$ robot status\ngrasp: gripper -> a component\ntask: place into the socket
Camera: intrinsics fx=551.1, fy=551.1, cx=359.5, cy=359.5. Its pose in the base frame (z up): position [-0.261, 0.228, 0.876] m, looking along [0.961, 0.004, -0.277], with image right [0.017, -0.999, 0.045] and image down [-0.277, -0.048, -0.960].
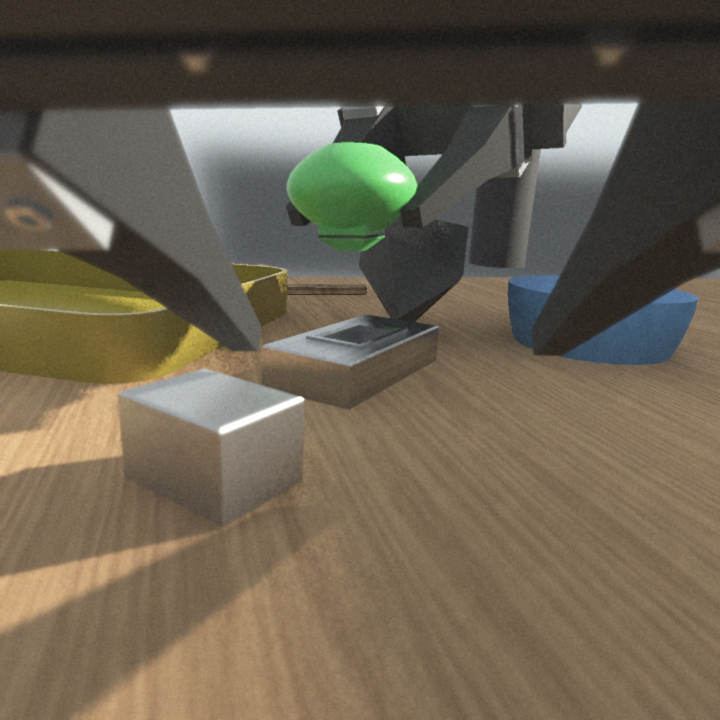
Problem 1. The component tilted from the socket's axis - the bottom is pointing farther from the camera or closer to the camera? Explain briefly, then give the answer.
If it were straight, the component would be seen about 85° from end-on
It's seen about 87° from end-on
Its top leans 87 - 85 = 2° farther from the camera, so its bottom points closer to the camera
Final answer: closer

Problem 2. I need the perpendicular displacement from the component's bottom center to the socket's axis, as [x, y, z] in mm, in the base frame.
[5.7, -3.2, 0.0]

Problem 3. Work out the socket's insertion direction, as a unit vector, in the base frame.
[0.00, 0.00, -1.00]

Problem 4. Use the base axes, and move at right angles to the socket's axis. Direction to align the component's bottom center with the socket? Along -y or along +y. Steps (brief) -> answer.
Move right ≈ 3.3 mm, along [0.02, -1.00, 0.00]
Move farther from the camera ≈ 5.7 mm, along [1.00, 0.02, 0.00]
y: 3.3 × -1.0 + 5.7 × 0.02 = -3.2 mm
Final answer: -y

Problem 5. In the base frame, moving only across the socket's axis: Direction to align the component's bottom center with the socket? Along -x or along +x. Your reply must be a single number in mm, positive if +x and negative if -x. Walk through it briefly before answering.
Move right ≈ 3.3 mm, along [0.02, -1.00, 0.00]
Move farther from the camera ≈ 5.7 mm, along [1.00, 0.02, 0.00]
x: 3.3 × 0.02 + 5.7 × 1.0 = 5.8 mm
Final answer: 5.8

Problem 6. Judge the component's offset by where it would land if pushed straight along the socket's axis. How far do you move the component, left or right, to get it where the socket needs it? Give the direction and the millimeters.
3.3 mm right

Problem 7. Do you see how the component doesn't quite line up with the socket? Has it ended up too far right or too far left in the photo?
It's ended up too far left.

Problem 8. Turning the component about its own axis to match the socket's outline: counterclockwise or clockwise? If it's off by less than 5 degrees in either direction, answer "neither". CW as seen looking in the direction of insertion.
clockwise

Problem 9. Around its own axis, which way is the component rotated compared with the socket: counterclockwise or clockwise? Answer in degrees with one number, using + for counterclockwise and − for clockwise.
15

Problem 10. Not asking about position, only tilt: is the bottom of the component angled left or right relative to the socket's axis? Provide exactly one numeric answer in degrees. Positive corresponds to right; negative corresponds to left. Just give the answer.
2

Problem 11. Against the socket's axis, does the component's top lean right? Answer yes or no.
no

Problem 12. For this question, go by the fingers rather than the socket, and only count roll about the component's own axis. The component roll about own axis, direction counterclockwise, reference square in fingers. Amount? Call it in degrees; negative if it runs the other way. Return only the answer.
15

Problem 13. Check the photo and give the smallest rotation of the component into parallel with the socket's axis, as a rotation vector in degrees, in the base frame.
[2, -2, 0]

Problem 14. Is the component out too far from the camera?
No

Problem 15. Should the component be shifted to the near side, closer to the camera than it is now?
No
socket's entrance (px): (359, 332)
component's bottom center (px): (353, 250)
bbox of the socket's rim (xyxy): [318, 322, 396, 343]
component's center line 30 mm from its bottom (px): (353, 158)
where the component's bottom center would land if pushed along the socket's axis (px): (349, 335)
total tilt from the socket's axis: 3 degrees
